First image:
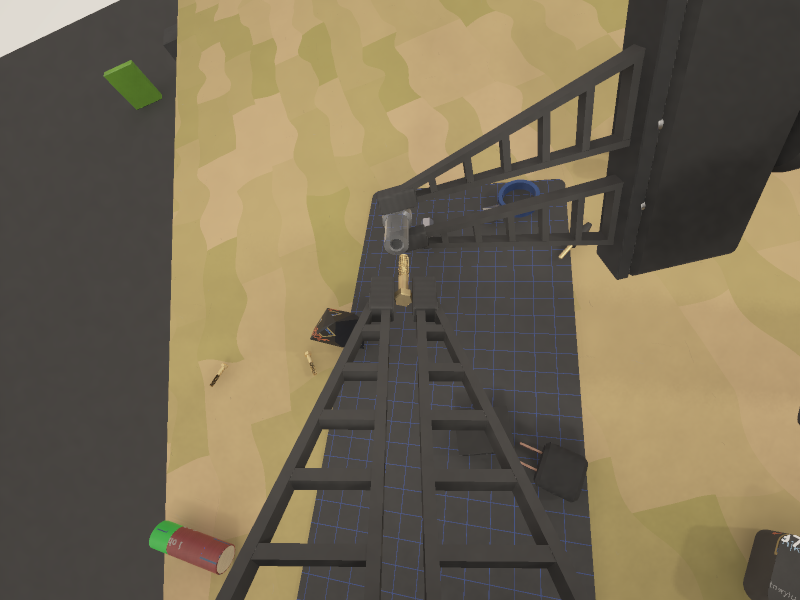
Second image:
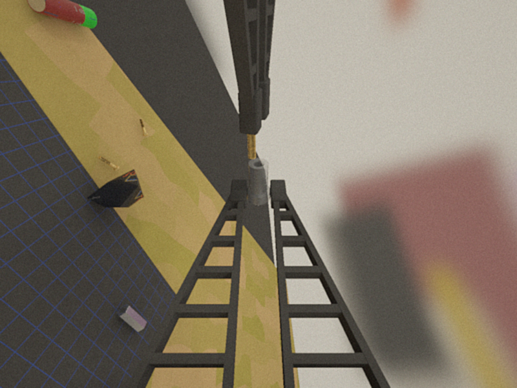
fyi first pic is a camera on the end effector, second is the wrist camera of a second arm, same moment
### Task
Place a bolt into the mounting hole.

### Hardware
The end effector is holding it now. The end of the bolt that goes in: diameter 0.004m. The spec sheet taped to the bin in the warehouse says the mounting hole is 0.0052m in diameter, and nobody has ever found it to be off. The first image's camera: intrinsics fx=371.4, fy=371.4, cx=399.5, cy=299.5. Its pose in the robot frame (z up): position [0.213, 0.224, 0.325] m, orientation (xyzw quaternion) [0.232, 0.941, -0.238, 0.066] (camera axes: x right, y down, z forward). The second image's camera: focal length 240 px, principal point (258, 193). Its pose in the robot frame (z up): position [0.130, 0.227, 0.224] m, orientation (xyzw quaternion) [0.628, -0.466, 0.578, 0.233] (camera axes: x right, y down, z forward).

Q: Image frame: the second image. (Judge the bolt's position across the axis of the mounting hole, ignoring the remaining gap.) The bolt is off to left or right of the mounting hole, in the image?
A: Left

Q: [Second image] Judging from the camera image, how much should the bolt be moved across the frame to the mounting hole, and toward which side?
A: 3 mm toward the right

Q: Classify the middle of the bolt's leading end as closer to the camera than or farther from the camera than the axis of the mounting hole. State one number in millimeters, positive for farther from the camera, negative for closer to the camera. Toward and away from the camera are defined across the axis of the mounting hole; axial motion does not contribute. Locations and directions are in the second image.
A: -2
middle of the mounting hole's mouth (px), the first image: (396, 245)
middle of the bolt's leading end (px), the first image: (403, 257)
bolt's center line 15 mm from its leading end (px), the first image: (403, 282)
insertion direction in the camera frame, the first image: [0.01, -0.70, 0.71]
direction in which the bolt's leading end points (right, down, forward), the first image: [0.01, -0.70, 0.71]
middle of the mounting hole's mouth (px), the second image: (258, 163)
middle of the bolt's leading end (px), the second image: (252, 157)
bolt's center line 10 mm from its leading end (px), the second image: (251, 138)
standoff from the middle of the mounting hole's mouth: 5 mm
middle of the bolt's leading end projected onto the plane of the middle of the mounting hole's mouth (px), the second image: (252, 165)
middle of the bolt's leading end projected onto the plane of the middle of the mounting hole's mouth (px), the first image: (403, 250)

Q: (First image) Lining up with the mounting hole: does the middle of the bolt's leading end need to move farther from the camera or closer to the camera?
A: closer

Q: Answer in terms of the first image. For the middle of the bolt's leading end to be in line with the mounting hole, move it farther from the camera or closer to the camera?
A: closer
